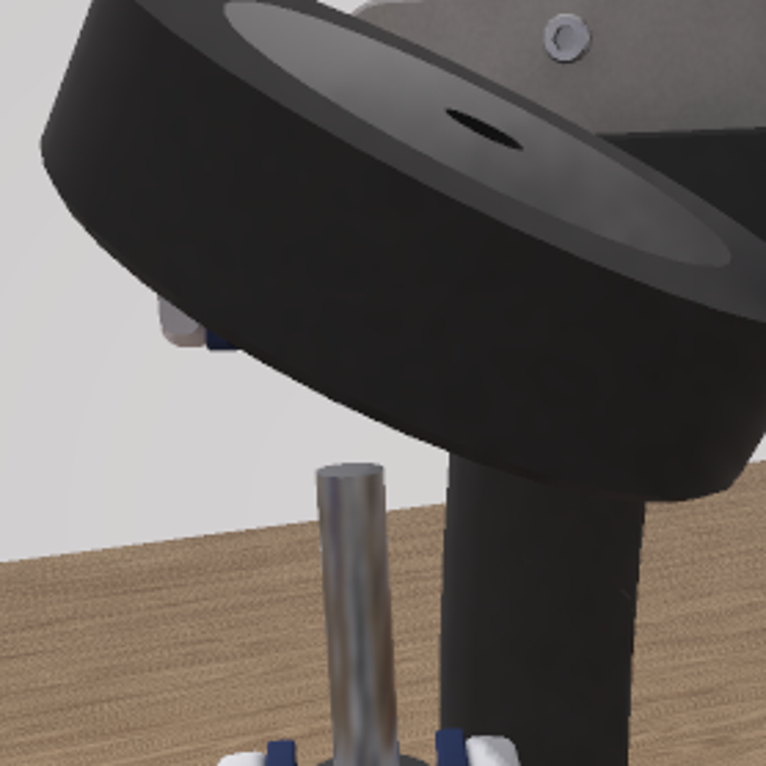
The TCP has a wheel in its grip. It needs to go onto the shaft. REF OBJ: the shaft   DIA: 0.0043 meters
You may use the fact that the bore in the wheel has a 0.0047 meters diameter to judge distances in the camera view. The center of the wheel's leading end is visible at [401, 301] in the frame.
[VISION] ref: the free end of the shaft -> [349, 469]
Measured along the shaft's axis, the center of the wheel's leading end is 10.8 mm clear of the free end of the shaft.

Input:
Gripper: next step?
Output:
Tilt the wheel's tail end 27.4° to the left and 11.7° further from the camera, pivoting on its leading end. Move the wheel 3.6 mm to the left and 6.4 mm further from the camera. Then guide it straight on.
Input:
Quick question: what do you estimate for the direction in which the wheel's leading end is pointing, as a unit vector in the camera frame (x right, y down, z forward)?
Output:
[-0.43, 0.83, 0.37]
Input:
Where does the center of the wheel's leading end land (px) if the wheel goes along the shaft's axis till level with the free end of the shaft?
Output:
[410, 489]
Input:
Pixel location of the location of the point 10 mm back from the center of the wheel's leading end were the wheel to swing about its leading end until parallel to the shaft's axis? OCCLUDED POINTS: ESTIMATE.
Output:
[392, 117]
